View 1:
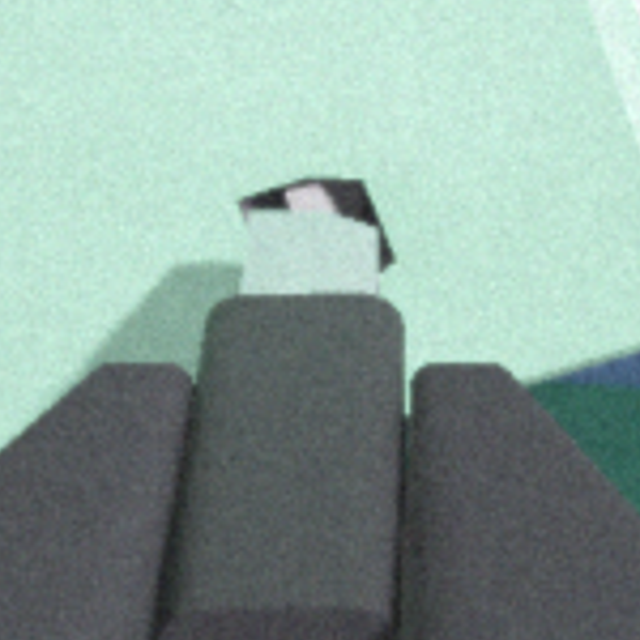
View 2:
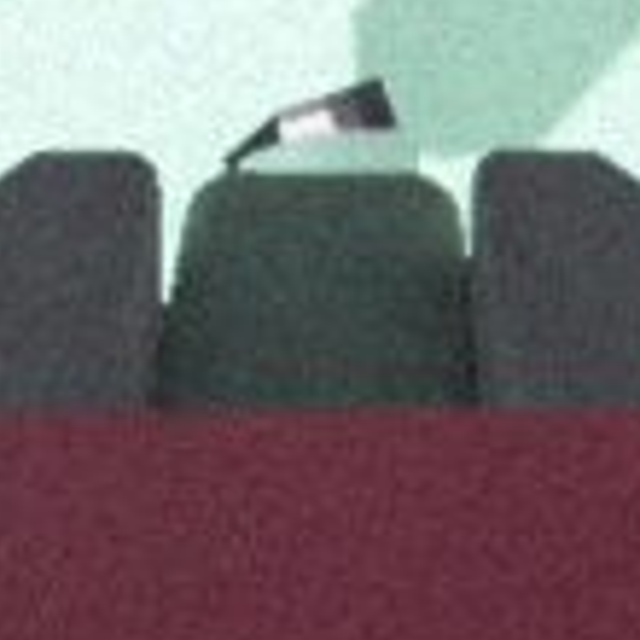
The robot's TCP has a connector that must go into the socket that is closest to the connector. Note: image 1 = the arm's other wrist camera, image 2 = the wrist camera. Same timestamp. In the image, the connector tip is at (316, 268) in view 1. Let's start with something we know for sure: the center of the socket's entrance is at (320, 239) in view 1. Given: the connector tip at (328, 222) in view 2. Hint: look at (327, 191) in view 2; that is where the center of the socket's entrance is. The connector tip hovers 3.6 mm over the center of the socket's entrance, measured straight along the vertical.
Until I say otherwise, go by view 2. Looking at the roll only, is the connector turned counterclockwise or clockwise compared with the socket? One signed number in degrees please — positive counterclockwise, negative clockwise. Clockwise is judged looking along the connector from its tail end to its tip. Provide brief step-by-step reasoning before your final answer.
Across its tip, its midline runs from (241, 222) to (416, 222)
Matched to the socket, that would run from (246, 249) to (411, 195)
So it's rolled about 19° clockwise
Final answer: -19
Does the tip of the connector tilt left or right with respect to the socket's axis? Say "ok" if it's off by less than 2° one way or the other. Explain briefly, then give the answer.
Tip at (328, 222)
20 mm back along its center line: (319, 405)
If it were straight, that would be at (327, 426)
The difference has a component of 8.1 px left
At about 28.22 px/mm, that's 8.1 / 28.22 = 0.3 mm
Its tail end leans asin(0.3 / 20) = 1° that way, so its tip points right
Final answer: ok
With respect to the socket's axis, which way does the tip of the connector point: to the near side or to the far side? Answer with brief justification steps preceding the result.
Tip at (328, 222)
20 mm back along its center line: (319, 405)
If it were straight, that would be at (327, 426)
The difference has a component of 21.6 px to the near side
At about 26.23 px/mm, that's 21.6 / 26.23 = 0.8 mm
Its tail end leans asin(0.8 / 20) = 2° that way, so its tip points to the far side
Final answer: Far side
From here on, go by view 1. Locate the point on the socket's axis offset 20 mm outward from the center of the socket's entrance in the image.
(299, 425)
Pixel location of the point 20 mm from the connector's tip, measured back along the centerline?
(300, 479)
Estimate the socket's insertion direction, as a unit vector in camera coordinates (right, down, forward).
[-0.01, -0.37, 0.93]
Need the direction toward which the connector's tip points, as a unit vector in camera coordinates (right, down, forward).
[-0.02, -0.41, 0.91]
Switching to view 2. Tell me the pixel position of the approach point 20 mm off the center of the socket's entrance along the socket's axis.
(326, 384)
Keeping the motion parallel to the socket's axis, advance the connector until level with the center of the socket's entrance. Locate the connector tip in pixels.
(329, 191)
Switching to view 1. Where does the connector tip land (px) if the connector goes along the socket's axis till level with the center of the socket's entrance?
(319, 238)
